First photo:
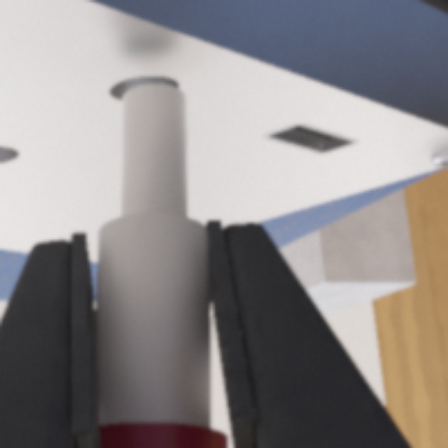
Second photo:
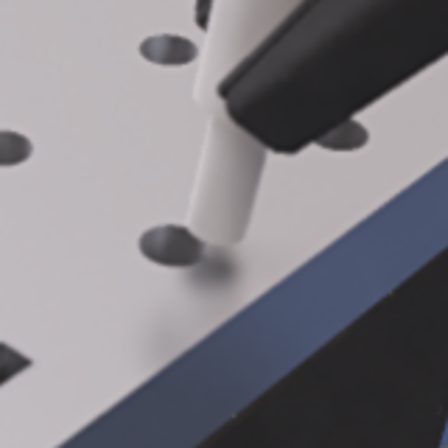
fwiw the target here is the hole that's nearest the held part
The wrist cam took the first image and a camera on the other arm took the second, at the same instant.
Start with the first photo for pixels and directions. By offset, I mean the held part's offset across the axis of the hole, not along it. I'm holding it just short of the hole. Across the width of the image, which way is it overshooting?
To the right.

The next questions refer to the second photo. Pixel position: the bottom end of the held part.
(216, 229)

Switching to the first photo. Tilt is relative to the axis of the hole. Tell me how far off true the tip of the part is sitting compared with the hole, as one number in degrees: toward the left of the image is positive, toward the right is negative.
-5.2°

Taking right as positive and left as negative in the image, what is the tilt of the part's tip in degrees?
5.2°

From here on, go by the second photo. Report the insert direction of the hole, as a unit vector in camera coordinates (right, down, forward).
[-0.02, 0.68, 0.73]

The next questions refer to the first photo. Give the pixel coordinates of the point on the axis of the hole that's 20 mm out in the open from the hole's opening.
(160, 268)

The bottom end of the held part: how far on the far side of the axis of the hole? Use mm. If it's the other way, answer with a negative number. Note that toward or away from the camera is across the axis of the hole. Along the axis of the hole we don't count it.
-4.4

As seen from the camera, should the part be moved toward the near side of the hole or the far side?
far

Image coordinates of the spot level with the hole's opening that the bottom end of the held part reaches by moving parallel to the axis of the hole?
(152, 73)

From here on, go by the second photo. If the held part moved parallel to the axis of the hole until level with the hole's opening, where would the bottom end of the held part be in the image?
(213, 249)

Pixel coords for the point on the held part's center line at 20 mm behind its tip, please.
(258, 59)

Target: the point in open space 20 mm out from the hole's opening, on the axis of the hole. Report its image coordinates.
(191, 87)

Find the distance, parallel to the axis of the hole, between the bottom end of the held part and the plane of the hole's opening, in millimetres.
2.8 mm

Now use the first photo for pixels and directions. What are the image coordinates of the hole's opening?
(144, 89)

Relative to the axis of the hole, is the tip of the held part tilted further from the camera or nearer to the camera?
Further

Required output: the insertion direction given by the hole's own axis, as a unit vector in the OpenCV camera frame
[-0.08, -0.97, 0.22]

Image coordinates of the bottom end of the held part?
(154, 98)

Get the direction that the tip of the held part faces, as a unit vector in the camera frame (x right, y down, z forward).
[0.02, -0.95, 0.32]

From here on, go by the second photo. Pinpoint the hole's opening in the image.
(172, 245)
